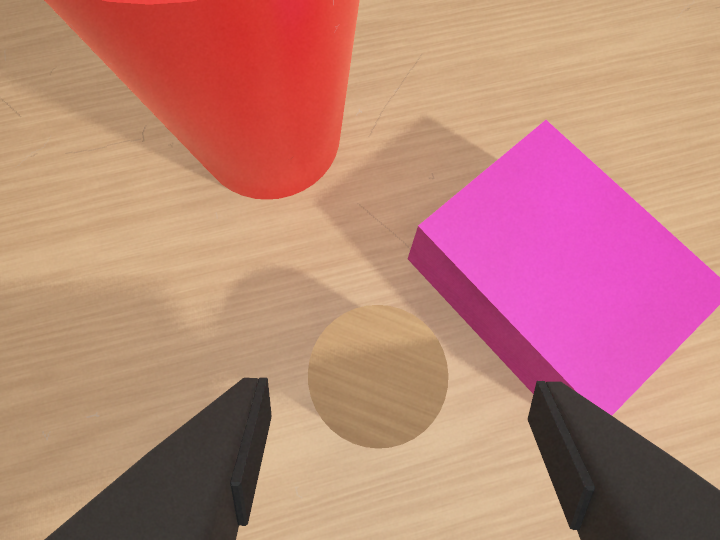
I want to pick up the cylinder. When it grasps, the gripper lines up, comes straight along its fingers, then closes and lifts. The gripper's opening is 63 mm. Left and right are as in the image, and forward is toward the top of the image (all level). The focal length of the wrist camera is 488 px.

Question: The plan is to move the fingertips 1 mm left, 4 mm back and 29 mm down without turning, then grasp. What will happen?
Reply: It's held firmly, and lifts cleanly.

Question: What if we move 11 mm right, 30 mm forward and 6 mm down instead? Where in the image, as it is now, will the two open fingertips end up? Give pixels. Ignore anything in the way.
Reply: (320, 282) and (554, 285)

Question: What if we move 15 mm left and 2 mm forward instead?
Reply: (208, 388) and (468, 391)

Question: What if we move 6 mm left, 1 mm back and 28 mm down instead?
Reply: (267, 403) and (479, 405)
